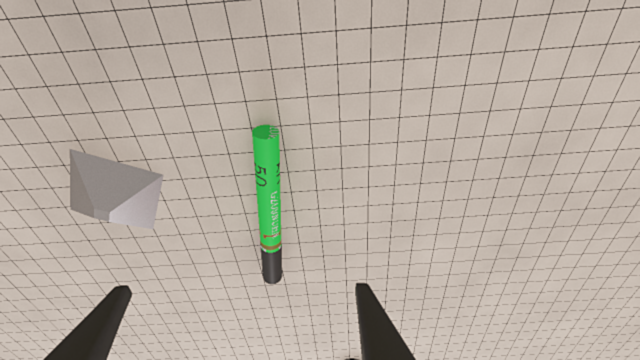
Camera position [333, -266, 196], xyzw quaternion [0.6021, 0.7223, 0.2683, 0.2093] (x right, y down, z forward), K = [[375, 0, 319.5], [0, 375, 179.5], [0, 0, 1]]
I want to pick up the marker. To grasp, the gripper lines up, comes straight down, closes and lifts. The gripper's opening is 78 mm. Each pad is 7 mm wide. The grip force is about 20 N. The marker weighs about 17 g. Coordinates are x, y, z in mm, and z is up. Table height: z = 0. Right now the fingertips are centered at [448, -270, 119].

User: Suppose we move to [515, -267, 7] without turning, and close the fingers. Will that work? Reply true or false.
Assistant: true

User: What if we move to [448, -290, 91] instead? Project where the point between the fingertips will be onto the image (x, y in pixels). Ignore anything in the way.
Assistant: [202, 223]

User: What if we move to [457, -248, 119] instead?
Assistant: [301, 306]
